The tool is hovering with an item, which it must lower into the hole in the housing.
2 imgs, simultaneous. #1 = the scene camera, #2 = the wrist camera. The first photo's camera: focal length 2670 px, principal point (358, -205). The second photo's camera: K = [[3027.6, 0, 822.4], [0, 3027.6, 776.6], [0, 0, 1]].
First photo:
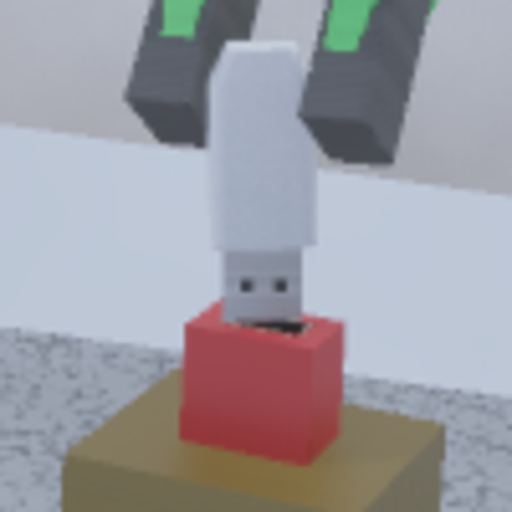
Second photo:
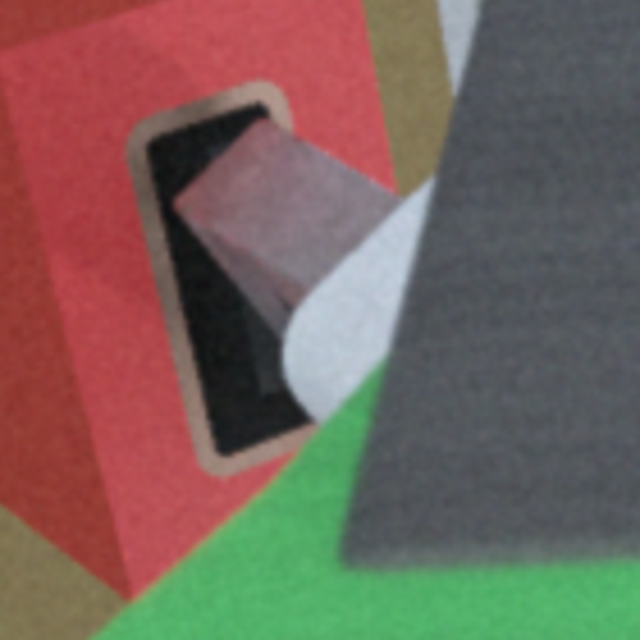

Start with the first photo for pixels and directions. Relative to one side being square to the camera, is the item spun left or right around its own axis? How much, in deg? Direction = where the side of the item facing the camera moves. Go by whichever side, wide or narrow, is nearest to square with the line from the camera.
Hard to tell from this view: probably between 22 deg left and 9 deg right. A closer look or another angle would help.
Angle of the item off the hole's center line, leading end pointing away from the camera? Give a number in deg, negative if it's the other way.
-1
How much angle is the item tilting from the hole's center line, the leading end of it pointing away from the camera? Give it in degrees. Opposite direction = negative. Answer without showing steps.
-1
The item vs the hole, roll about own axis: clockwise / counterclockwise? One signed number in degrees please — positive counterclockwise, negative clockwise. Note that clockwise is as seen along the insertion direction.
+26
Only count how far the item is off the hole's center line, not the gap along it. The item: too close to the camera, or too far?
Too close
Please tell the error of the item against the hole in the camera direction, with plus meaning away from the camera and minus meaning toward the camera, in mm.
-2 mm
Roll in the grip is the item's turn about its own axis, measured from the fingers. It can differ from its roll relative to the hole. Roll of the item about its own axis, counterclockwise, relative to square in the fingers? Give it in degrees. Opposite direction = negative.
+26
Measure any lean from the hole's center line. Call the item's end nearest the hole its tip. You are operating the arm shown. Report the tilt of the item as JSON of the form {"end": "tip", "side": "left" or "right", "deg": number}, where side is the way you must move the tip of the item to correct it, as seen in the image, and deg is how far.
{"end": "tip", "side": "left", "deg": 3}
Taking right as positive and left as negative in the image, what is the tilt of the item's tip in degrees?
3°
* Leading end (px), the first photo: (262, 317)
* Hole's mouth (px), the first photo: (266, 323)
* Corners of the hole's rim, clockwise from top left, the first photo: (222, 320), (235, 311), (310, 325), (297, 335)
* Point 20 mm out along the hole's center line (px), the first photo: (273, 196)
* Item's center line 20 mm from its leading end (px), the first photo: (262, 189)
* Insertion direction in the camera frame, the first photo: [-0.06, 0.99, 0.15]
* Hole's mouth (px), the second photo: (241, 283)
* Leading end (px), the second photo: (306, 274)
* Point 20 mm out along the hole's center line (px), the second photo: (545, 455)
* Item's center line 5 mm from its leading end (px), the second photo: (379, 321)
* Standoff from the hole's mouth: 2 mm
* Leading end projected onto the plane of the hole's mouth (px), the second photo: (285, 262)
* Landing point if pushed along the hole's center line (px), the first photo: (262, 327)
